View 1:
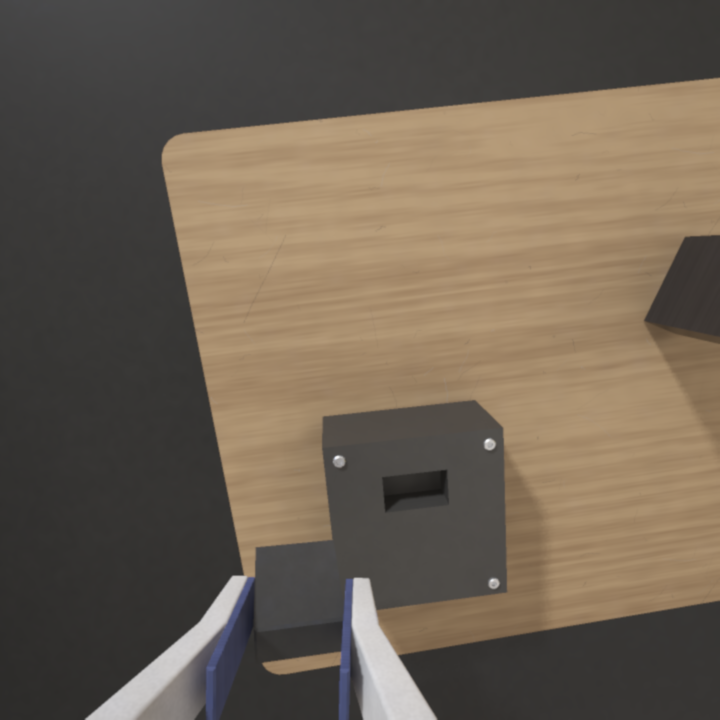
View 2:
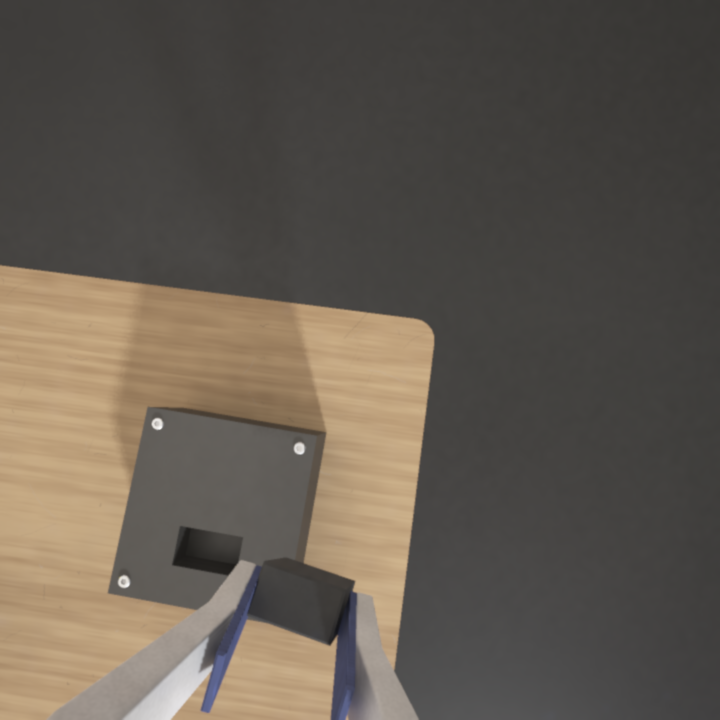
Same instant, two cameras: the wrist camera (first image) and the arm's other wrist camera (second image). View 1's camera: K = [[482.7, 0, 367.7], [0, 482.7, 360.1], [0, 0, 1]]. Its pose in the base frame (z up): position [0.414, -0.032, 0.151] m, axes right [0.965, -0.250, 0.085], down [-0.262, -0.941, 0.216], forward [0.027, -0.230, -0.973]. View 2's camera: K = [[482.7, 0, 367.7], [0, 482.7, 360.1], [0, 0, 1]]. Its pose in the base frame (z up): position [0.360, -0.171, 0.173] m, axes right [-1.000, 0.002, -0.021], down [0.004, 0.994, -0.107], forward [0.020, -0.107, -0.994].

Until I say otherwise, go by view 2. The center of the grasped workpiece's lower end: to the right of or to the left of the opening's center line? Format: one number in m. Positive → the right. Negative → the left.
0.042
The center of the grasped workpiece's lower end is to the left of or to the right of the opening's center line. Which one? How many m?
right, 0.042 m
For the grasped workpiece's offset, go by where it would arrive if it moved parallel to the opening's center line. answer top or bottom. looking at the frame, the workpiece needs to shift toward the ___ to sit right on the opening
top
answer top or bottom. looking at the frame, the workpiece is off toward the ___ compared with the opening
bottom
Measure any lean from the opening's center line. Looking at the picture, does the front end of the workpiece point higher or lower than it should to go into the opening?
lower
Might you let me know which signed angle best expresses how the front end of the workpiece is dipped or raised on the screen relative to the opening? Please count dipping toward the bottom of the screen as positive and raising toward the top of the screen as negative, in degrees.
+14°
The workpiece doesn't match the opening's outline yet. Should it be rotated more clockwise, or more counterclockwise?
It should be rotated more counterclockwise.
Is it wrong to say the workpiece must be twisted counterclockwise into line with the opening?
No
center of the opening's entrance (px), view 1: (416, 491)
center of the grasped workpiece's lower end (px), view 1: (294, 558)
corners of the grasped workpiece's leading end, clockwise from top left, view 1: (258, 546), (330, 539), (329, 568), (259, 576)
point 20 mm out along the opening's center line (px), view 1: (427, 520)
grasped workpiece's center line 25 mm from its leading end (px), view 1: (300, 633)
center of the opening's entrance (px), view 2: (207, 551)
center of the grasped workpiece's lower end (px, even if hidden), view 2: (313, 591)
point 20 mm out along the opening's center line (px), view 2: (185, 568)
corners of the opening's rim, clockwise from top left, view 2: (179, 525), (243, 537), (235, 577), (171, 565)
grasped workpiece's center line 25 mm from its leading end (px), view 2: (297, 601)
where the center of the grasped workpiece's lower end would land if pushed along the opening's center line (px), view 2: (323, 564)
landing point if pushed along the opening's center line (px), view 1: (299, 512)
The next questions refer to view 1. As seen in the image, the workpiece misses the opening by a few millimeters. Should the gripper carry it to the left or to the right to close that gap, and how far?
To the right, 43 mm
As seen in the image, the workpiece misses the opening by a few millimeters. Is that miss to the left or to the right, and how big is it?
To the left, 43 mm
